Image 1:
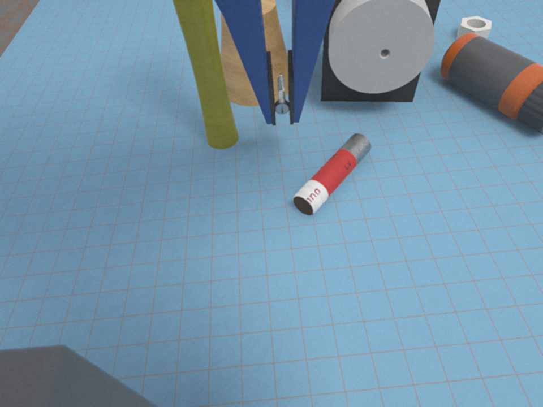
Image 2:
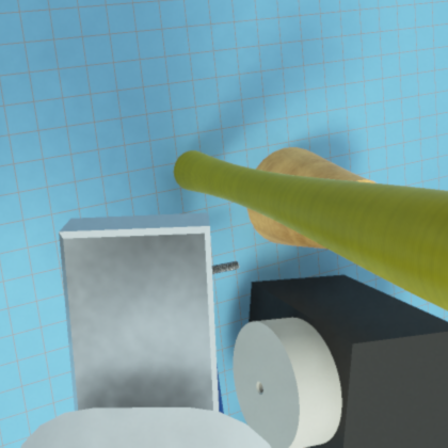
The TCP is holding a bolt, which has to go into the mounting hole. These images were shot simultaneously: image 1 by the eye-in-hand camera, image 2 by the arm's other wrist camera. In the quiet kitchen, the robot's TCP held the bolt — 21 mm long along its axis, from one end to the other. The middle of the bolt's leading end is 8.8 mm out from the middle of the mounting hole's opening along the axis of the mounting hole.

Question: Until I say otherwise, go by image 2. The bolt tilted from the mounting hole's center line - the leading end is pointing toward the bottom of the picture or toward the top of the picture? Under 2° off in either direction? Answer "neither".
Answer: Up

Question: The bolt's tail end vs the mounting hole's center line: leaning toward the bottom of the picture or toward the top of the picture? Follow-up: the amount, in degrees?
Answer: Down, 6°

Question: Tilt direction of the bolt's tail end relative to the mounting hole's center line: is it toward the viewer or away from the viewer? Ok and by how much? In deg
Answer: Away, 3°

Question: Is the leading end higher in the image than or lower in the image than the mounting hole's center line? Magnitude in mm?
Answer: Higher, 41.0 mm

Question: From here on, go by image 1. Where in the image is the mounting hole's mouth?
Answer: (384, 53)

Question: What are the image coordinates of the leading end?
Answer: (280, 77)

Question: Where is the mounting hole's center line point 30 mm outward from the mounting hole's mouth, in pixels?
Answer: (391, 98)

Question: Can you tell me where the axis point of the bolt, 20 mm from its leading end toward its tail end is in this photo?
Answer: (282, 107)

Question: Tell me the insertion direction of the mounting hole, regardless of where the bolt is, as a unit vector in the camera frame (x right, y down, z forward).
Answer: [0.10, -0.78, 0.61]

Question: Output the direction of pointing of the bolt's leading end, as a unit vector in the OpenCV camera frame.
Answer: [-0.01, -0.78, 0.63]

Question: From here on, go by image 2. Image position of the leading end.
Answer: (237, 265)

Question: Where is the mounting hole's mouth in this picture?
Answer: (259, 388)

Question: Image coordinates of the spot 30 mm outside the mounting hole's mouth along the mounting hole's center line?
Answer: (180, 400)

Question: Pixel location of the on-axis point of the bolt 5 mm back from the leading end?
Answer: (224, 267)

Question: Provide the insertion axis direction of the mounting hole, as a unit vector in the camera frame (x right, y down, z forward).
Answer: [0.94, 0.01, 0.35]

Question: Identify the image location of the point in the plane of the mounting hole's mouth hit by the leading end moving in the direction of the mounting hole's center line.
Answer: (259, 263)

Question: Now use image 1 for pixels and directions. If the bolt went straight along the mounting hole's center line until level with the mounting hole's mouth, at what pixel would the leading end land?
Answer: (282, 66)
